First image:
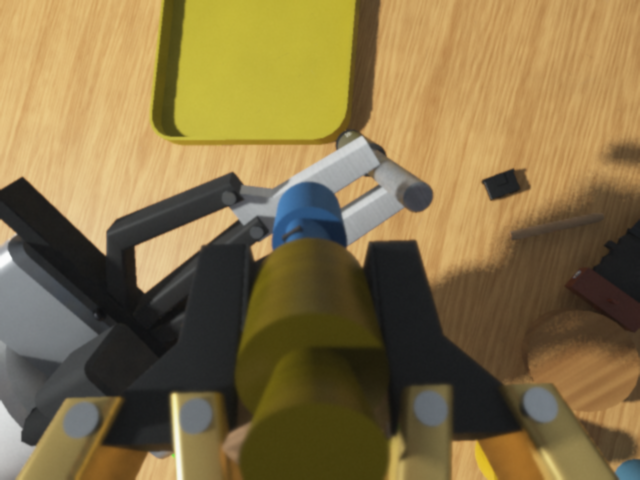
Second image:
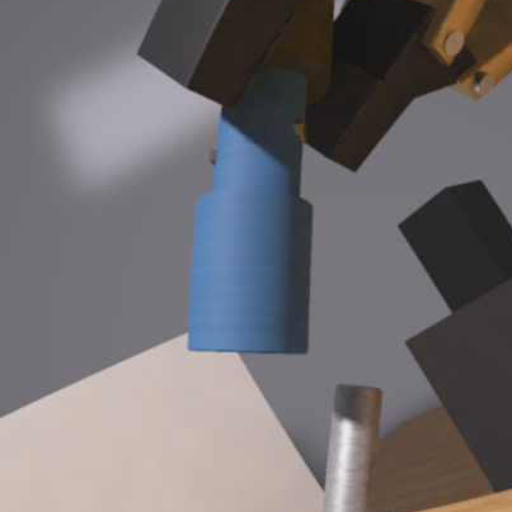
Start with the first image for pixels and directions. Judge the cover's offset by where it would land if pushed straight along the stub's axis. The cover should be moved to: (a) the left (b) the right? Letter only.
b

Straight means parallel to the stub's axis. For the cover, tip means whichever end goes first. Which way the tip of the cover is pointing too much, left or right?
It points too much to the right.

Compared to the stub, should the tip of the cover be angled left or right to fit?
Left.

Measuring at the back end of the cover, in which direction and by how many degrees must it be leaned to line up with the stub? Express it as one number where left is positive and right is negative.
-8°

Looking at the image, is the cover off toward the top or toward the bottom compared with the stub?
It's off toward the bottom of the image.

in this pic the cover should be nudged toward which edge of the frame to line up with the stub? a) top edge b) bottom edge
a

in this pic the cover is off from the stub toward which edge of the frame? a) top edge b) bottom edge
b
